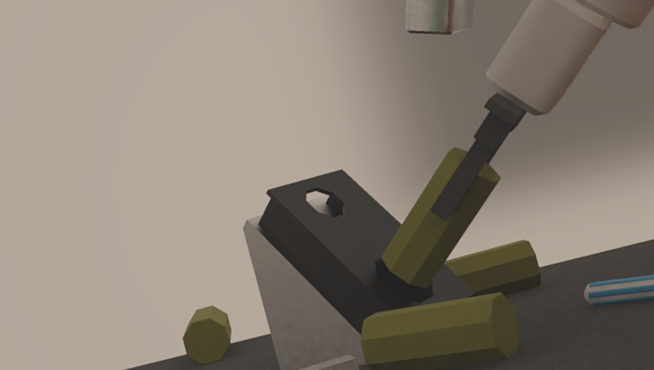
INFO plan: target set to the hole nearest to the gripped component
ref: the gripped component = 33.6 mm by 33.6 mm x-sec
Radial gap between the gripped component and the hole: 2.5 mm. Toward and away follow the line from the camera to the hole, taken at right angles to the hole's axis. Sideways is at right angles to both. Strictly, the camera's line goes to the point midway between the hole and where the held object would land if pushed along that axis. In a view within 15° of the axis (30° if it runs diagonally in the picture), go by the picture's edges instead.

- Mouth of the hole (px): (404, 277)
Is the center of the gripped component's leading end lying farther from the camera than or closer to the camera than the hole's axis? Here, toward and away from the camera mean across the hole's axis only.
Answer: Closer
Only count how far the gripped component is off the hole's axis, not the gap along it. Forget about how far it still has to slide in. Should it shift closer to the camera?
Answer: No
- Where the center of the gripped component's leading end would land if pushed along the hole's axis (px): (400, 279)
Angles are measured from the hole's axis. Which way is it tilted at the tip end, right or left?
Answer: left
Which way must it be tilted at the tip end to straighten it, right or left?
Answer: right
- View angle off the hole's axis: 56.3°
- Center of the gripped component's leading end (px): (406, 270)
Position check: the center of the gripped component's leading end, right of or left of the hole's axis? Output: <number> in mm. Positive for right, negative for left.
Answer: -1.8
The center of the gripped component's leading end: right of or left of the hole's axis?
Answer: Left
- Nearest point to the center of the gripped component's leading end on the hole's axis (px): (410, 268)
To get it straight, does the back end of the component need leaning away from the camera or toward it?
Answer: Toward the camera
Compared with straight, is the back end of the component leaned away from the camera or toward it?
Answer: Away from the camera
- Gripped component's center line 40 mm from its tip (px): (439, 218)
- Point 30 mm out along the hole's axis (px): (426, 242)
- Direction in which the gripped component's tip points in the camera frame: [-0.48, 0.80, 0.35]
